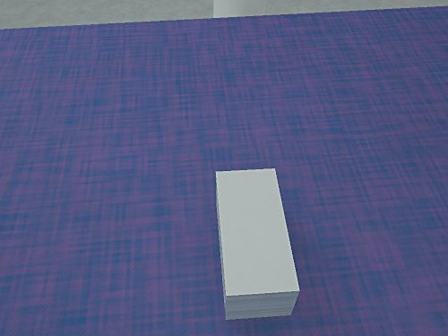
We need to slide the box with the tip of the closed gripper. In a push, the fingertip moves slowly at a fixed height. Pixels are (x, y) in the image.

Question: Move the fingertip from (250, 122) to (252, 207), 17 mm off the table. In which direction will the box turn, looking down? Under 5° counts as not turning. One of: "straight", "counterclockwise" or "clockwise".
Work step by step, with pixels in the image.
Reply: In the image, it goes mostly down.
The center of mass is at (251, 240). Projected to the push's height, it's at (252, 235).
The push's line passes through the center of mass.
Pushing down, through the center of mass, slides it with almost no turn.
Answer: straight
